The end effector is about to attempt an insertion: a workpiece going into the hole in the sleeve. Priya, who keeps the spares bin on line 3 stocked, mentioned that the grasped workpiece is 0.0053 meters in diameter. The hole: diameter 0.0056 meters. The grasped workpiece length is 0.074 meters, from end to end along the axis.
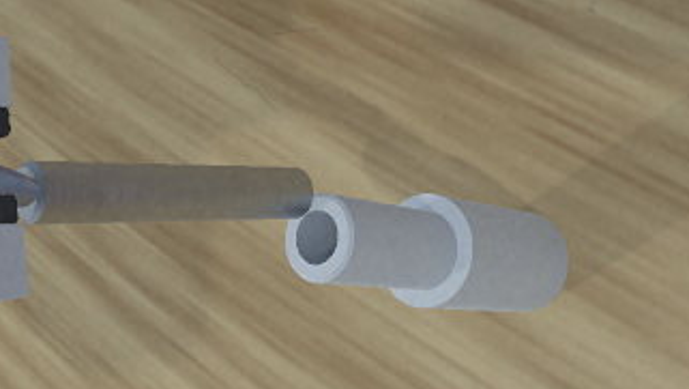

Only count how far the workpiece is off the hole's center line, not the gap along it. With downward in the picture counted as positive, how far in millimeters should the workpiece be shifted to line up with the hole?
+4.2 mm
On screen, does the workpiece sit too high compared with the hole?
Yes
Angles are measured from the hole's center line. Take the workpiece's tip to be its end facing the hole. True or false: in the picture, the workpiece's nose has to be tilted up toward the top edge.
False
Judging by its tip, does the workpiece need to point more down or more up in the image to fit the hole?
down
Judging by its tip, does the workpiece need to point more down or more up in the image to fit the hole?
down
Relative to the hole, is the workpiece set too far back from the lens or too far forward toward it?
Too far back from the lens, 3.0 mm.
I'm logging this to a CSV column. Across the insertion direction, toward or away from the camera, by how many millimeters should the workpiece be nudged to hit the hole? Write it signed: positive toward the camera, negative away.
3.0
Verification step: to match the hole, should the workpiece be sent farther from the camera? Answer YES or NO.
NO
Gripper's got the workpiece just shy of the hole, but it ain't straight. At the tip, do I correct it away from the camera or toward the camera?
Away
